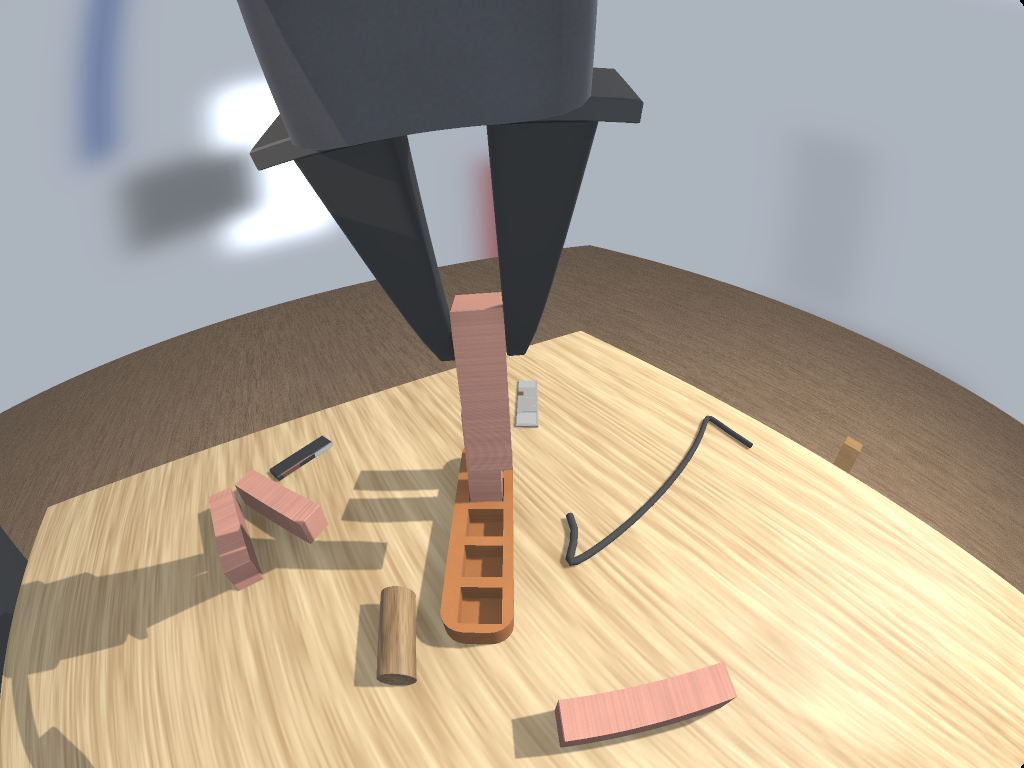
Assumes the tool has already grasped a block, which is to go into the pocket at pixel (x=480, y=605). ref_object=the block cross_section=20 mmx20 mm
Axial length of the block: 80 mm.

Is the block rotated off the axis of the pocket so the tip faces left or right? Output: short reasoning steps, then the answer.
Tip at [491, 458]
50 mm back along its center line: [483, 367]
If it were straight, that would be at [486, 367]
The difference has a component of 3.5 px left
At about 2.36 px/mm, that's 3.5 / 2.36 = 1.5 mm
Its back end leans asin(1.5 / 50) = 2° that way, so its tip points right
Final answer: right
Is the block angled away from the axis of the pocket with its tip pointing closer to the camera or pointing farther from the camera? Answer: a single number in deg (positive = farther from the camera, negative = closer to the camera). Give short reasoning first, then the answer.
Tip at [491, 458]
50 mm back along its center line: [483, 367]
If it were straight, that would be at [486, 367]
The difference has a component of 0.1 px closer to the camera
At about 1.09 px/mm, that's 0.1 / 1.09 = 0.1 mm
Its back end leans asin(0.1 / 50) = 0° that way
Final answer: 0
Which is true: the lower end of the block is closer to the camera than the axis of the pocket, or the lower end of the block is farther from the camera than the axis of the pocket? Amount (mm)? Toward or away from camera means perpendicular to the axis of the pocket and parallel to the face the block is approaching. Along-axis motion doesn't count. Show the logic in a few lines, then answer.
Tip at [491, 458], pocket at [480, 605]
Gap along the axis ≈ 57.9 mm
Pushed straight in, it lands at [496, 532]
Its miss has a component of 71.3 px farther from the camera
Scale that way ≈ 1.47 px/mm
Offset = 71.3 / 1.47 = 48.5 mm
Final answer: 48.5 mm farther
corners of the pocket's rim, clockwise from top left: [460, 586], [502, 587], [501, 624], [457, 623]
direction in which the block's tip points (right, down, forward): [0.05, 0.86, 0.50]
